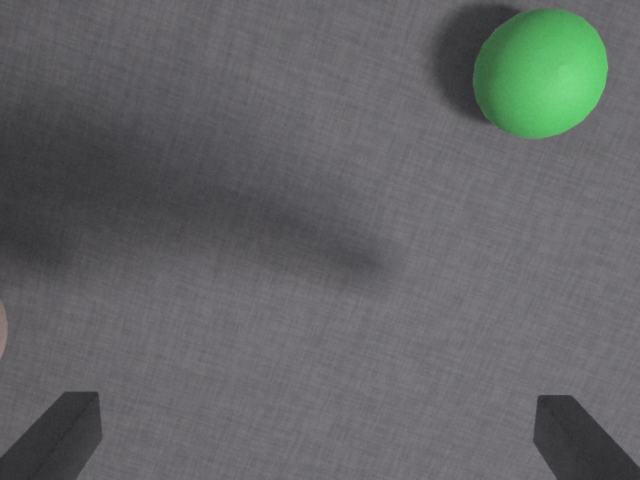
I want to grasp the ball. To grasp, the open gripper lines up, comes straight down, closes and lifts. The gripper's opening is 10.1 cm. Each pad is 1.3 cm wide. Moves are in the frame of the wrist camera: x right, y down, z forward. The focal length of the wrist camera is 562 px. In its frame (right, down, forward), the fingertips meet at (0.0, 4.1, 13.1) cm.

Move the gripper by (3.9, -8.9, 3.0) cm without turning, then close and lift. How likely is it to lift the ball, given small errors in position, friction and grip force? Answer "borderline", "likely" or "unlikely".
borderline
